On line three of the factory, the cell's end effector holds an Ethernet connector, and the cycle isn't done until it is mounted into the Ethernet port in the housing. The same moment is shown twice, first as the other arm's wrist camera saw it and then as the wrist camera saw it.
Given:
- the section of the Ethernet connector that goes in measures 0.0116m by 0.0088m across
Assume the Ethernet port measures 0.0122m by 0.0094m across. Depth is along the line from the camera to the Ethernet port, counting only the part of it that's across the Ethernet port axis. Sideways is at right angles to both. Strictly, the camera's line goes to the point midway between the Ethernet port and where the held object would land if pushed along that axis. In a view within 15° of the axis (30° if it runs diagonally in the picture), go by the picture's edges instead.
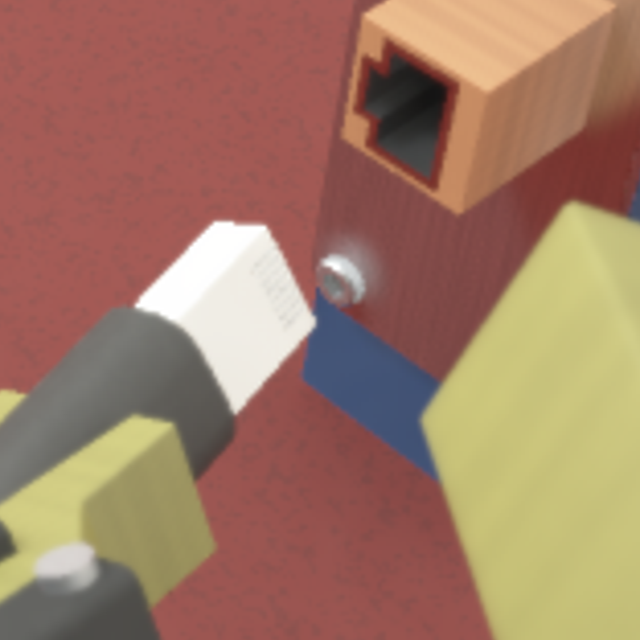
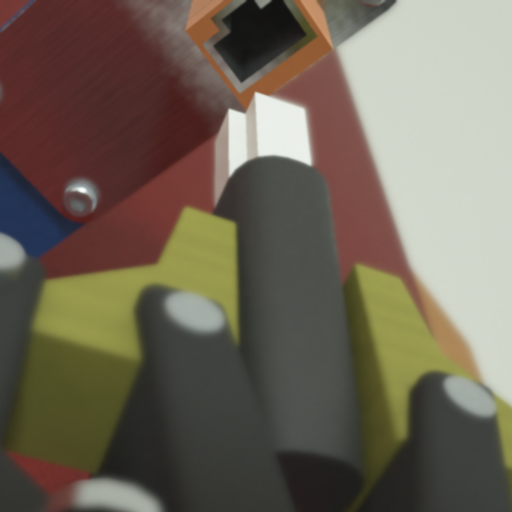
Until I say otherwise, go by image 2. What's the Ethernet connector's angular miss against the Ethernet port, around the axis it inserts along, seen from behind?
32 degrees counterclockwise

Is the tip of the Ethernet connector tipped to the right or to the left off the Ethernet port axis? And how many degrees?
Left, 1°

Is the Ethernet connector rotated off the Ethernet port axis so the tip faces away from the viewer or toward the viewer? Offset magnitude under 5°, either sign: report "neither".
Toward

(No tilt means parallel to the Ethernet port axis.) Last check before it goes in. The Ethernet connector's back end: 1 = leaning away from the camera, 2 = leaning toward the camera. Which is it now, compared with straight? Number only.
1

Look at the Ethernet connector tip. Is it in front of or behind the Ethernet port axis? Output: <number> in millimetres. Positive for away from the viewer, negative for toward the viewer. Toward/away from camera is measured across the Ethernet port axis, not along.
4.7

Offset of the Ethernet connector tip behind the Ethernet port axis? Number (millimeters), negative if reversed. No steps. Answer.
4.7

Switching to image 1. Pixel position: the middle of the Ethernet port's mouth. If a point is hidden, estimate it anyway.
(411, 115)

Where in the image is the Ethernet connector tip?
(266, 272)

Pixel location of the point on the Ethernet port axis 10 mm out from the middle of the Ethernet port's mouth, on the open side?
(343, 160)

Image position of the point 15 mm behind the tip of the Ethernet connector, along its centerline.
(172, 373)

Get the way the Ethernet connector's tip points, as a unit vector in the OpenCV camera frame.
[0.65, -0.61, 0.45]

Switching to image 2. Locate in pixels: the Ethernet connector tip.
(262, 137)

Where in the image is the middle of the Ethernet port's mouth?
(259, 40)

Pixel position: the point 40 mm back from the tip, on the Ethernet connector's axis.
(275, 379)

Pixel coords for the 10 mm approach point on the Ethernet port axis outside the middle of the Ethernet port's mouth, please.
(260, 62)

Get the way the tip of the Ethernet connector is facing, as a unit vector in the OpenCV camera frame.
[0.00, -0.74, 0.67]

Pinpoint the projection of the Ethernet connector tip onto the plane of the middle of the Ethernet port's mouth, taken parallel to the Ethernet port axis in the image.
(260, 71)

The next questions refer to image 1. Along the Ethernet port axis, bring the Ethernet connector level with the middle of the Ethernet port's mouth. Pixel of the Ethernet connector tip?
(438, 155)
